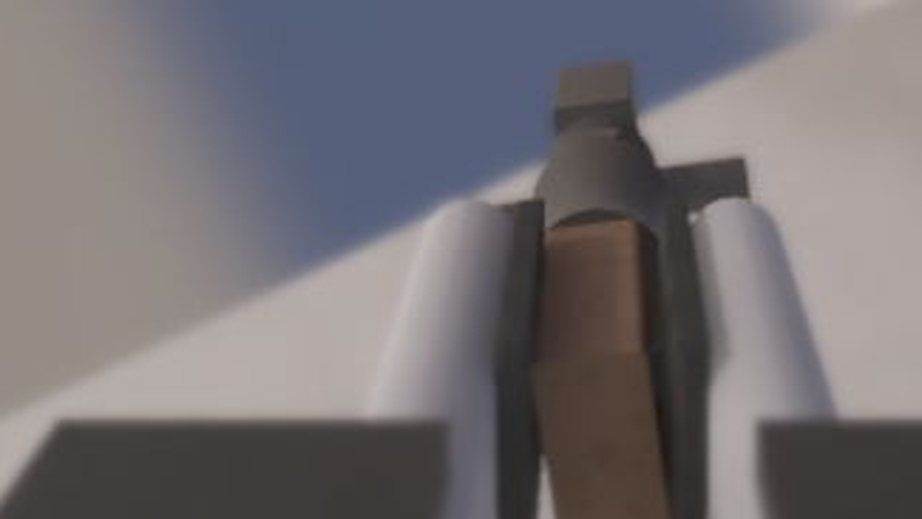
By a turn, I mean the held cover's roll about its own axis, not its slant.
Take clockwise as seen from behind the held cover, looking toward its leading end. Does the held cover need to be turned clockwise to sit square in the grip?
yes
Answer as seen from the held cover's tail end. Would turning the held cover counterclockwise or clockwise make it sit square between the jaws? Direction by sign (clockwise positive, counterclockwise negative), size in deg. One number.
7.8
